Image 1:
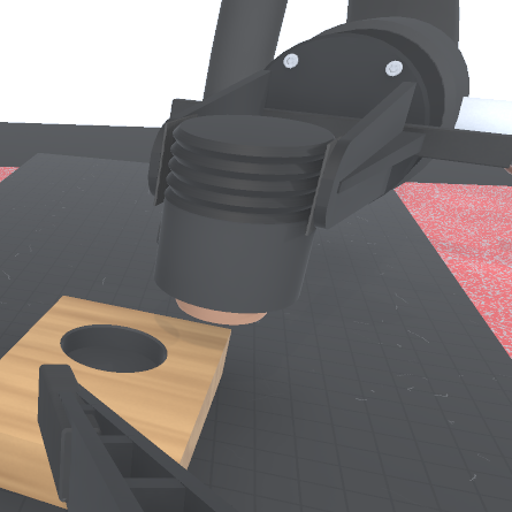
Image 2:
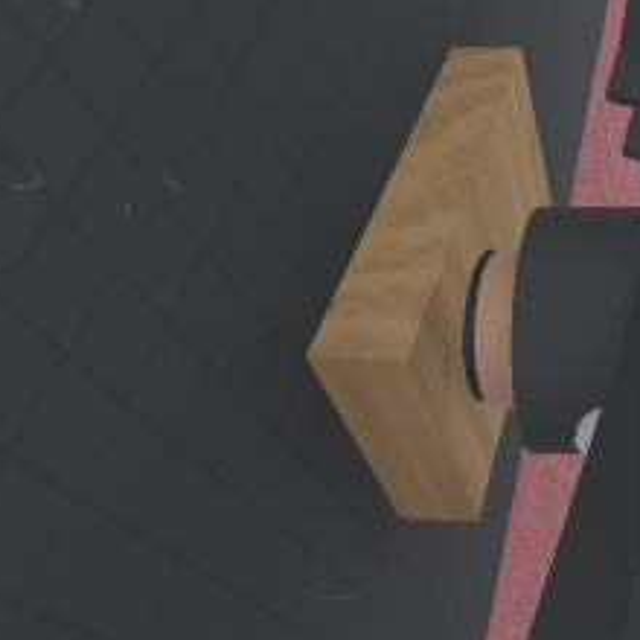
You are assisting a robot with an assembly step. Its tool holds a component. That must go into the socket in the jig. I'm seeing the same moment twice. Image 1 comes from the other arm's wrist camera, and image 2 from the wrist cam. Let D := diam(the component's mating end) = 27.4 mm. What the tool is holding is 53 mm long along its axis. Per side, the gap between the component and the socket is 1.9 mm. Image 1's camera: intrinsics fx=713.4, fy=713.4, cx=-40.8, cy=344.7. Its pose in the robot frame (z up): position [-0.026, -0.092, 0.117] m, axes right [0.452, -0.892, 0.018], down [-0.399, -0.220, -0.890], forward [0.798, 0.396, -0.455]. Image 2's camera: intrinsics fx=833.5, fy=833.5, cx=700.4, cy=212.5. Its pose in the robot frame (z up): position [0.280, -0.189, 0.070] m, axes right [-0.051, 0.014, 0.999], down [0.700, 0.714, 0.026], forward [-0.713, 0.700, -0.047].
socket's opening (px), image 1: (113, 347)
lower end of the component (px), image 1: (220, 305)
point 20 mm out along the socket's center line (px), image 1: (121, 286)
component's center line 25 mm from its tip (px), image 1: (235, 228)
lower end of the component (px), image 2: (495, 327)
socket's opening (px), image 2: (487, 324)
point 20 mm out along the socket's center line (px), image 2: (580, 327)
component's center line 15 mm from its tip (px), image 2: (581, 327)
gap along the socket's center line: 12 mm
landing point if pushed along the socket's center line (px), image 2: (430, 325)
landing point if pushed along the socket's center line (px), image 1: (213, 338)
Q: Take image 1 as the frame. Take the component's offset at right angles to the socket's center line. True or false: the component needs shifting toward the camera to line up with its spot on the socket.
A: True
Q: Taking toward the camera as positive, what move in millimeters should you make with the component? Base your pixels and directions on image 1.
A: 17 mm
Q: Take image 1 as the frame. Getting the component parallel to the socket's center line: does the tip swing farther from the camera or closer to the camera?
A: closer
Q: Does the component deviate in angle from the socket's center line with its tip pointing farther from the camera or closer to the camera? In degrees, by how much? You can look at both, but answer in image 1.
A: 2° farther
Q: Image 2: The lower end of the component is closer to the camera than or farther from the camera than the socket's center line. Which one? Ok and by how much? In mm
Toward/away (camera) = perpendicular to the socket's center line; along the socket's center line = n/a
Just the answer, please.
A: 34 mm closer
